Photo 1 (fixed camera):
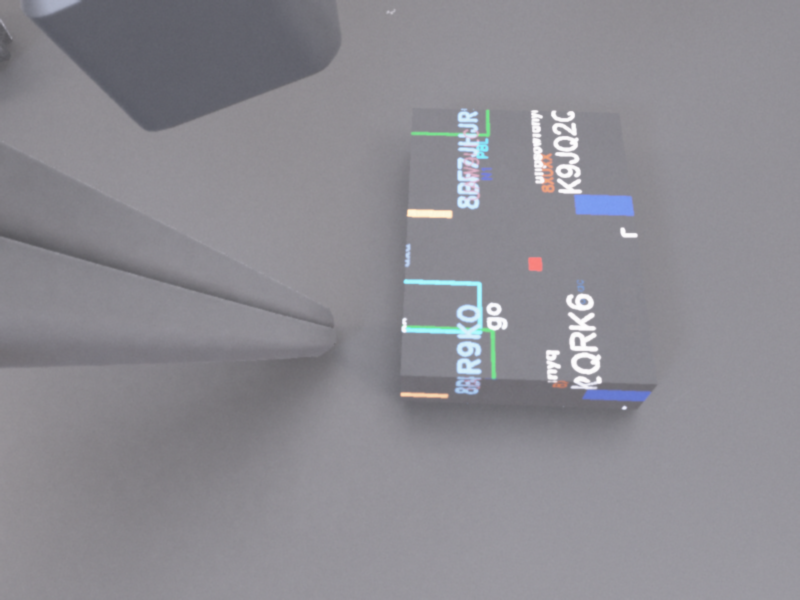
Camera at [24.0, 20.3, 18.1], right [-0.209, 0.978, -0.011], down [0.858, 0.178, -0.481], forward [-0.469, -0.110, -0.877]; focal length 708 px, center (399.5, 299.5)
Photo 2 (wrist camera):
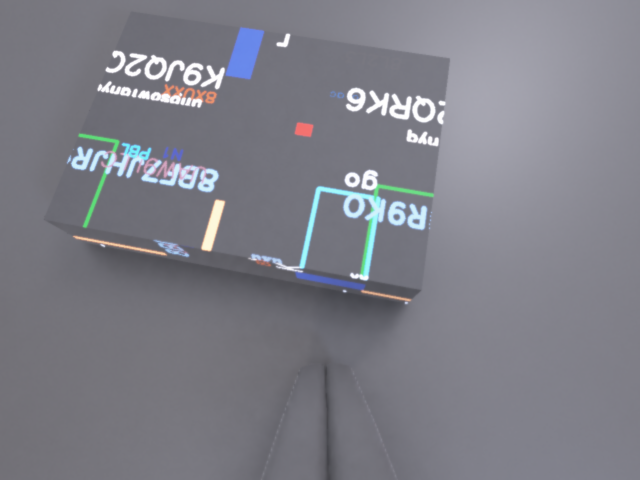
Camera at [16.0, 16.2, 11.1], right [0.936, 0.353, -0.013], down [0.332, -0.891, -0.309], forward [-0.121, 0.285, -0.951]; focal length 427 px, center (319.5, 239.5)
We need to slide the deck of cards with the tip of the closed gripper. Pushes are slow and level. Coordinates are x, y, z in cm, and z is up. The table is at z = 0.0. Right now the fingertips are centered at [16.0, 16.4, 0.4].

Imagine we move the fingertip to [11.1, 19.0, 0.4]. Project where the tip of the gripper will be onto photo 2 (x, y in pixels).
[189, 210]

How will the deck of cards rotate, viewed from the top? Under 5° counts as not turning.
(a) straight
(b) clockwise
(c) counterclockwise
b
